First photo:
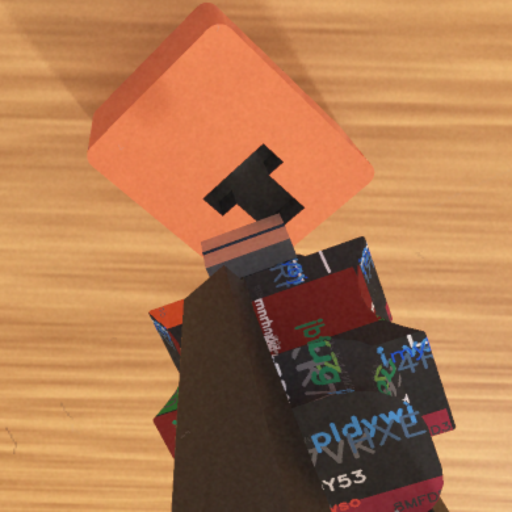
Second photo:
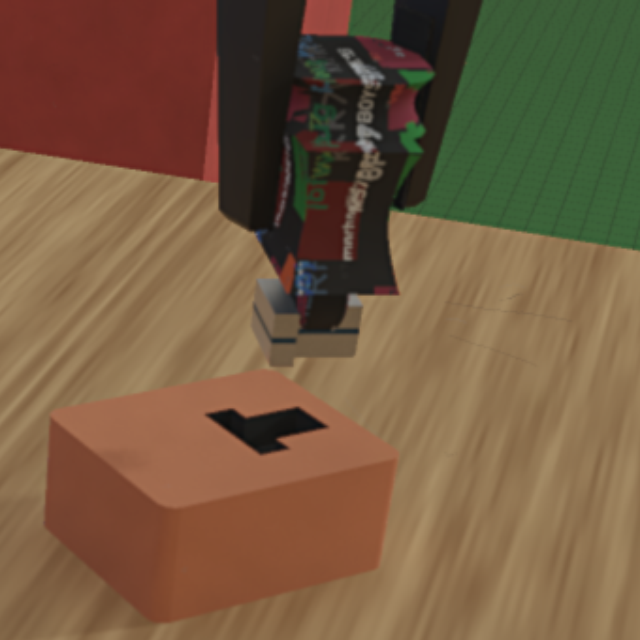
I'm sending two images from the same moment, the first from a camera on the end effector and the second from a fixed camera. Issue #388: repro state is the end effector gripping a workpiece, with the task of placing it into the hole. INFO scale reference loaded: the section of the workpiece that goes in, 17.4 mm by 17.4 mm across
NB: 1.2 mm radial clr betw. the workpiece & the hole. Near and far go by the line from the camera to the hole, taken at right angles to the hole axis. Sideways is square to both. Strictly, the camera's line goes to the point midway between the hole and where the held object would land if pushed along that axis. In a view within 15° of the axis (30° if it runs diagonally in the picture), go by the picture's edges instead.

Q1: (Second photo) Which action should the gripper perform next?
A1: Twist the workpiece 24° anticlockwise, as seen from its back end. Shift the workpiece 4.0 mm to the left and 5.6 mm away from the viewer. Then push it straight in.
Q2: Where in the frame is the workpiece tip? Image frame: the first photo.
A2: (252, 258)
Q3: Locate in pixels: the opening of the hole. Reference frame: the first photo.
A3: (260, 197)
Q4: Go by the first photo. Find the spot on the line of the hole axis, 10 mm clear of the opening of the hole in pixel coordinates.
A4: (269, 218)
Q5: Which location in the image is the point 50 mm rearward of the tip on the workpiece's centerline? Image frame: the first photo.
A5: (315, 459)
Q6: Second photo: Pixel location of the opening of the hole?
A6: (273, 425)
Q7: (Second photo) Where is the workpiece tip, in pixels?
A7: (304, 349)
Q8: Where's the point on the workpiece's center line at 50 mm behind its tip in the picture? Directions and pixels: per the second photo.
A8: (342, 78)
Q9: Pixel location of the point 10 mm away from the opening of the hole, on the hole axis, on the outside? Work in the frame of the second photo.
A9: (279, 378)
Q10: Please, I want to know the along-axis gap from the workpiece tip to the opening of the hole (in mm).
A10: 18.8 mm
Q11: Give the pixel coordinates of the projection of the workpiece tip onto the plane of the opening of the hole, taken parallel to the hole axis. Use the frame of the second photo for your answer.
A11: (291, 440)
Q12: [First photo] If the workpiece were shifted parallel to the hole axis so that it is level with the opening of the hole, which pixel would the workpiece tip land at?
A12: (238, 214)
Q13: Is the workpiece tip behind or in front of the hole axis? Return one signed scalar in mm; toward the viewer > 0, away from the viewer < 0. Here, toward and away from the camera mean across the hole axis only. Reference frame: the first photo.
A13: -2.6
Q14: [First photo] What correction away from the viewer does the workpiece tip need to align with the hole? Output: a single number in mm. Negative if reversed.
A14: -2.6
